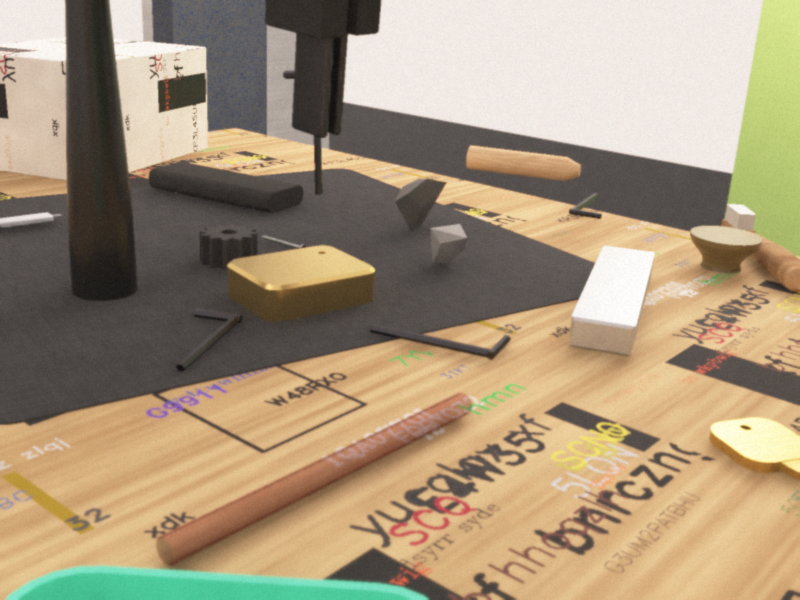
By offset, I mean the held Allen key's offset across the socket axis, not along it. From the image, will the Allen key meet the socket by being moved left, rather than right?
No
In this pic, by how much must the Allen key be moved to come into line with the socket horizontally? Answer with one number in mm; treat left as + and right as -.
-2 mm
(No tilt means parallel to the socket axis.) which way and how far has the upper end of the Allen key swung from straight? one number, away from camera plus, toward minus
+6°
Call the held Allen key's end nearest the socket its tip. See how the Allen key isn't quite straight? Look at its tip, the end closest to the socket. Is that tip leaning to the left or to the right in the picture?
Right
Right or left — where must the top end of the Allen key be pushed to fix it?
It must be pushed to the right.
